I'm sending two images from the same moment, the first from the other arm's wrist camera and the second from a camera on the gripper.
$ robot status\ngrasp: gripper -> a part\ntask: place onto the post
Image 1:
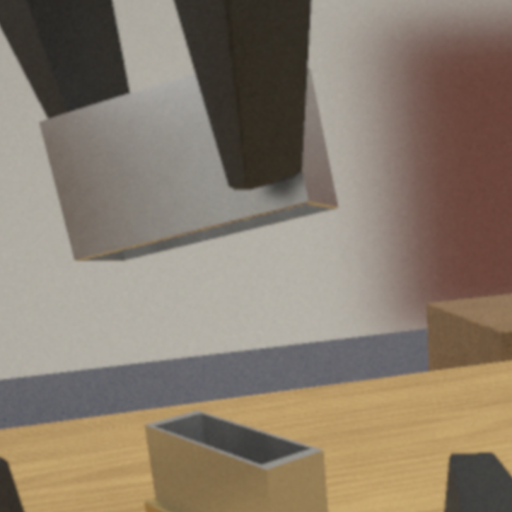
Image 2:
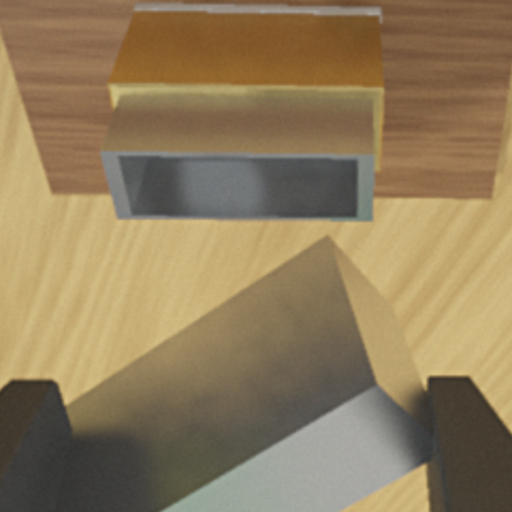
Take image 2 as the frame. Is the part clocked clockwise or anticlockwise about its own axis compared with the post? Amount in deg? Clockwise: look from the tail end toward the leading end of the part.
Anticlockwise, 32°
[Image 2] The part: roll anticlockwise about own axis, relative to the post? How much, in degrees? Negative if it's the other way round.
+32
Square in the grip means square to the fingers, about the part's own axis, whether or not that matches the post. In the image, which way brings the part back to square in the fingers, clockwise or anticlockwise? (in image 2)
clockwise
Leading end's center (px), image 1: (207, 234)
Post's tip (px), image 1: (228, 436)
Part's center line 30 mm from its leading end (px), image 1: (177, 103)
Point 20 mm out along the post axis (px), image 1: (219, 359)
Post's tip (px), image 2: (242, 187)
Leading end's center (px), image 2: (217, 363)
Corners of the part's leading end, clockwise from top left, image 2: (40, 420), (327, 232), (393, 306), (128, 469)
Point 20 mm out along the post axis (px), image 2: (233, 248)
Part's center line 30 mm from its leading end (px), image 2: (242, 507)
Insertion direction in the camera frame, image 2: [-0.03, -0.75, 0.67]
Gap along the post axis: 50 mm
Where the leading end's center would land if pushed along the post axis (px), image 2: (242, 190)
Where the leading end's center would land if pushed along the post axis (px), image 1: (230, 435)
